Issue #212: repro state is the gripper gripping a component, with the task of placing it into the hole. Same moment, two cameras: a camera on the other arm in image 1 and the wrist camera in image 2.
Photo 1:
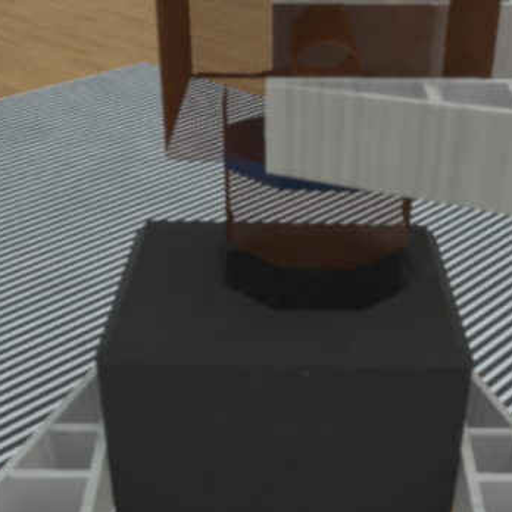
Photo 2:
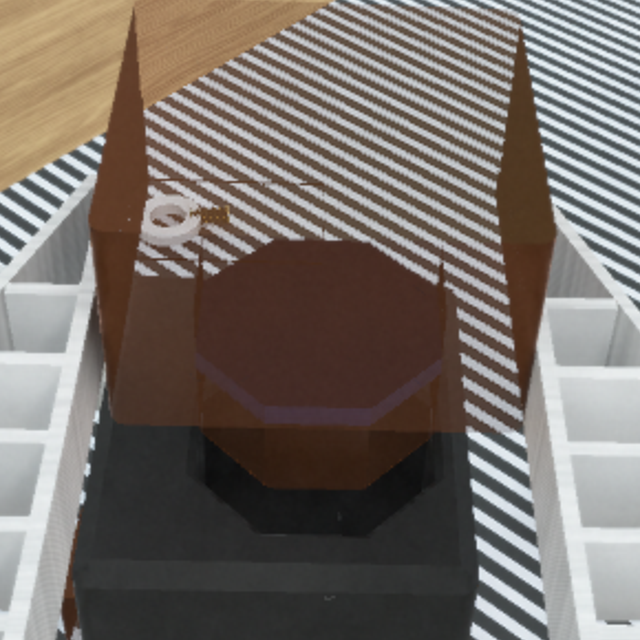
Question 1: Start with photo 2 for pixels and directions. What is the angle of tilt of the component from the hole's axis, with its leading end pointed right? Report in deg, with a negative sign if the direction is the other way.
0
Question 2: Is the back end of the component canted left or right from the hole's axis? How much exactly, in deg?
0°
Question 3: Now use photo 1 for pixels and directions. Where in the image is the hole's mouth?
(315, 264)
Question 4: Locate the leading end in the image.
(316, 232)
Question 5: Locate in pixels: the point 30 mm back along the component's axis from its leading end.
(322, 29)
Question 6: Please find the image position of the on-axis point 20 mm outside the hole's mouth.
(319, 141)
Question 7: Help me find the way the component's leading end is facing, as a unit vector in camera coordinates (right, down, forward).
[-0.03, 0.81, 0.58]
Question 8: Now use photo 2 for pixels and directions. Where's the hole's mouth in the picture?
(316, 435)
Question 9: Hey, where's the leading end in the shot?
(317, 405)
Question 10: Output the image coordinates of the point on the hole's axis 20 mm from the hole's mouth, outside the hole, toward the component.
(319, 320)
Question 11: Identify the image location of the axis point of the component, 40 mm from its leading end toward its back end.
(325, 143)
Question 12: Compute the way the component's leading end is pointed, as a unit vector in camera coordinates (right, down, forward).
[-0.05, 0.74, 0.67]
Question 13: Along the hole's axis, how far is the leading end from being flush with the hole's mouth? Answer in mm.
5.6 mm
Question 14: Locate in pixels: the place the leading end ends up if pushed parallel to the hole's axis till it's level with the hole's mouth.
(316, 435)
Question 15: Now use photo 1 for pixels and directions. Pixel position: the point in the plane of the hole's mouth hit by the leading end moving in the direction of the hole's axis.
(315, 264)
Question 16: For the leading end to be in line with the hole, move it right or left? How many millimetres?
0.0 mm
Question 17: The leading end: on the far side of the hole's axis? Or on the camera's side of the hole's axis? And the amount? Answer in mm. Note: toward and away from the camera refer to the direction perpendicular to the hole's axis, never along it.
0.0 mm
